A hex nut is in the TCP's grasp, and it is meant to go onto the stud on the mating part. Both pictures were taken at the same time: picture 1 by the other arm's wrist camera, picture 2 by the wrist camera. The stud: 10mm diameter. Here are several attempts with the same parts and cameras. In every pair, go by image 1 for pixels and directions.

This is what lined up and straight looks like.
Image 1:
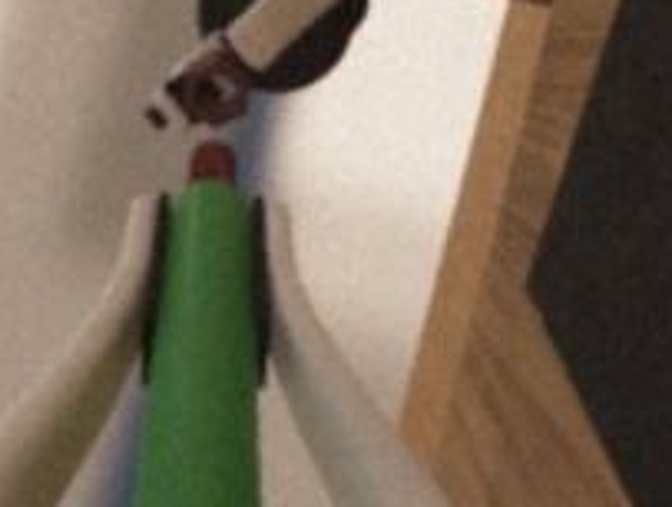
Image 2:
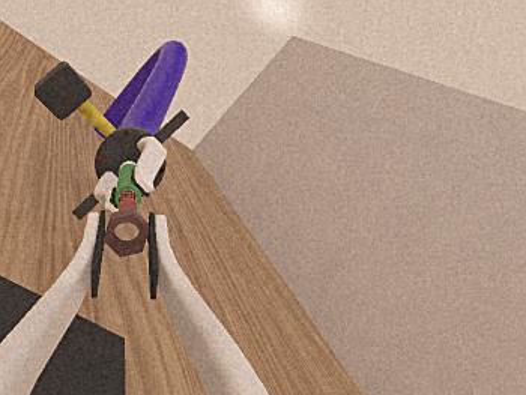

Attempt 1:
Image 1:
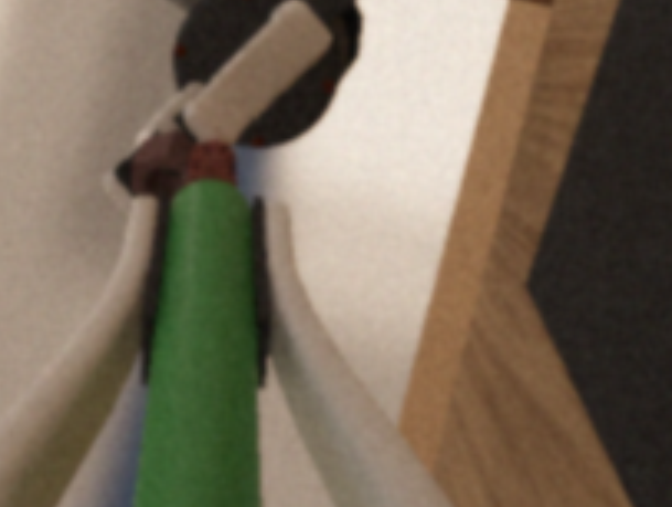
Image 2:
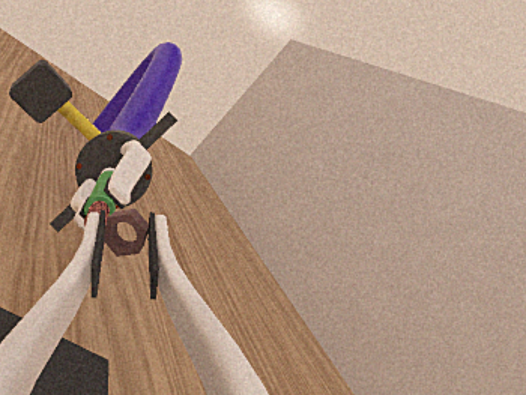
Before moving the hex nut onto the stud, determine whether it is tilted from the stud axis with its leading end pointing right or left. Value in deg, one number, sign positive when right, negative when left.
-10

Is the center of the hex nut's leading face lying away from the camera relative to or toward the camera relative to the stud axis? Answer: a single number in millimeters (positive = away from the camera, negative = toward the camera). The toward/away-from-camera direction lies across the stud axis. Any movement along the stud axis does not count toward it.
11.1

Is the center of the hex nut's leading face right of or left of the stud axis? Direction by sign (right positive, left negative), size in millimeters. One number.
-9.3

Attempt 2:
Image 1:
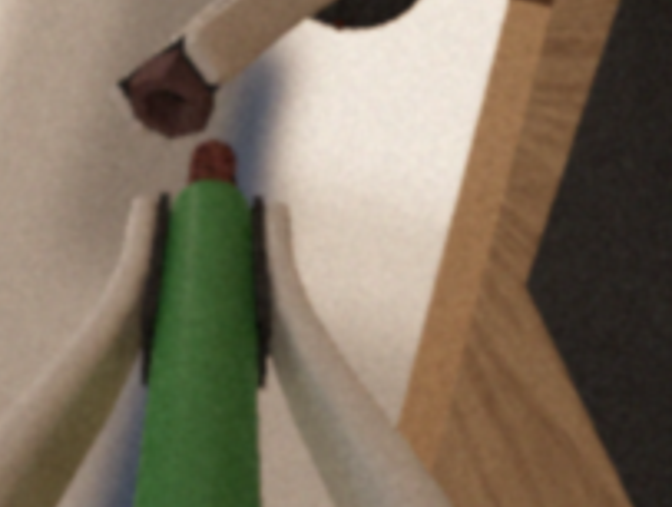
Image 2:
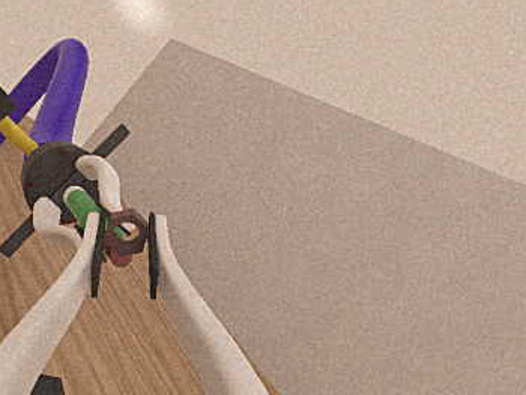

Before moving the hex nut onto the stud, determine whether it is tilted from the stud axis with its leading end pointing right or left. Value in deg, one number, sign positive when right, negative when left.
-13

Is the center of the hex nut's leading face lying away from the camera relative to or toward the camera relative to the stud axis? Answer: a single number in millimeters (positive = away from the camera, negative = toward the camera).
-8.9

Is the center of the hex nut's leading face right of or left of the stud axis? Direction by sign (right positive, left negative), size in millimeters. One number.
-10.6
